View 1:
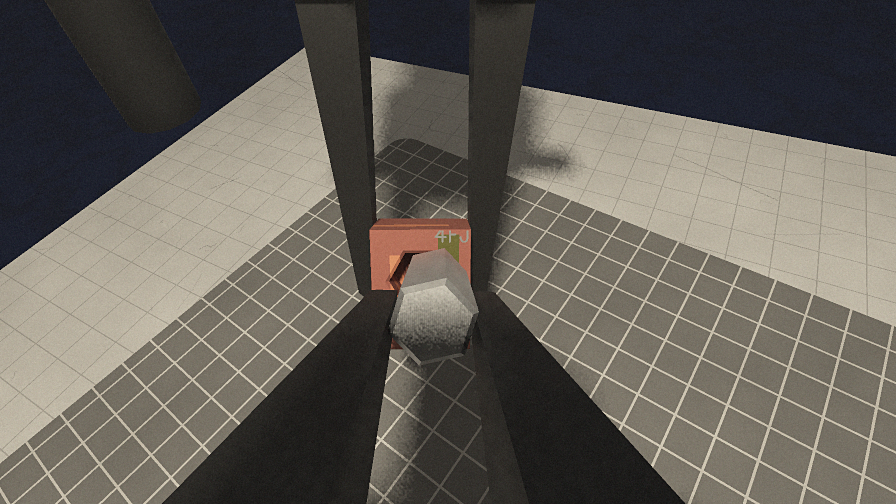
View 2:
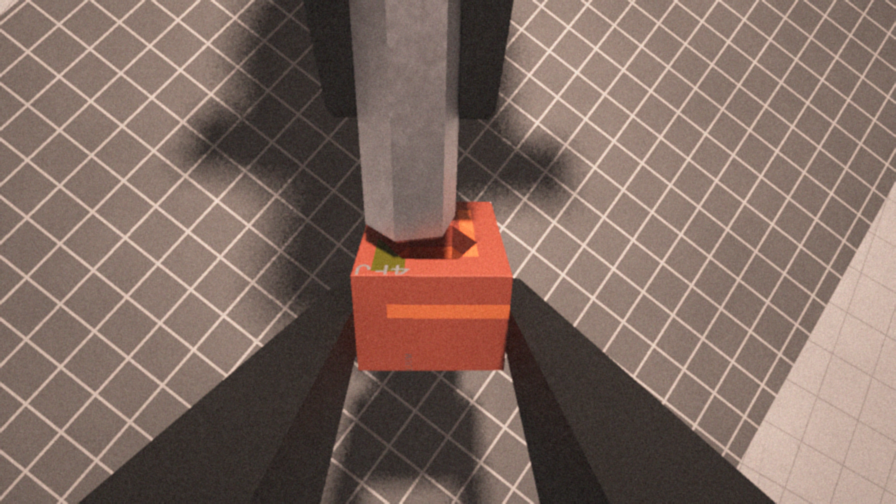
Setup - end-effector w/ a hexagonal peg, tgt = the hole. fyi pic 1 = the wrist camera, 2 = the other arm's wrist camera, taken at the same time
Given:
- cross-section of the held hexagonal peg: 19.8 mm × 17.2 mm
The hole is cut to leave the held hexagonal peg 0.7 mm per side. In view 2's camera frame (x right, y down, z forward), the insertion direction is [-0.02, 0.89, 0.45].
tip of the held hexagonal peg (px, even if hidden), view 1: (435, 277)
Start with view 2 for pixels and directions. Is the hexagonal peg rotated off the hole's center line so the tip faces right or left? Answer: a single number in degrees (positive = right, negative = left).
0
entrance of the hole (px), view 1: (422, 281)
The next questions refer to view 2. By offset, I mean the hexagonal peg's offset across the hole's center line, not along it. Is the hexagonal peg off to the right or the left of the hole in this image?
The left
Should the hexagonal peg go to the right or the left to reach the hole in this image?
The right
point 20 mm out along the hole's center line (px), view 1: (419, 301)
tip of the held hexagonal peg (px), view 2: (411, 224)
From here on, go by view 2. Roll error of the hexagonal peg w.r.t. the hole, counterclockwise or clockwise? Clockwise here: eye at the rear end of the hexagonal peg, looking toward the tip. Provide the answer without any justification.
counterclockwise
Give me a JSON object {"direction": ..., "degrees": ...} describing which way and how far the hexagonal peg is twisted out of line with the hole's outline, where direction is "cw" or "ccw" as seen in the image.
{"direction": "ccw", "degrees": 13}
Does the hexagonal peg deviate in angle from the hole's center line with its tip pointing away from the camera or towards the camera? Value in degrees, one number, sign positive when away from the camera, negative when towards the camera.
5
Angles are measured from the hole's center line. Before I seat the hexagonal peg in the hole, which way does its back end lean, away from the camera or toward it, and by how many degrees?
Toward the camera, by 5 degrees.
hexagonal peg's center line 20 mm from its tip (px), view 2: (409, 134)
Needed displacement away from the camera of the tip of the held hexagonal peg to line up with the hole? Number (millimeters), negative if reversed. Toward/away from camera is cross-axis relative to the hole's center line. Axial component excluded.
3
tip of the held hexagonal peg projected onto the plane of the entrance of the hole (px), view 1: (435, 273)
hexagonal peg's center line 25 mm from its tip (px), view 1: (434, 295)
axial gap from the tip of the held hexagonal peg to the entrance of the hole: 5 mm
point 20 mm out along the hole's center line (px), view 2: (431, 152)
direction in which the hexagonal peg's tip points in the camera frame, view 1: [-0.01, -0.13, 0.99]
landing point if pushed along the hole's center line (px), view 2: (411, 243)
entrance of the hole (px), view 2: (430, 238)
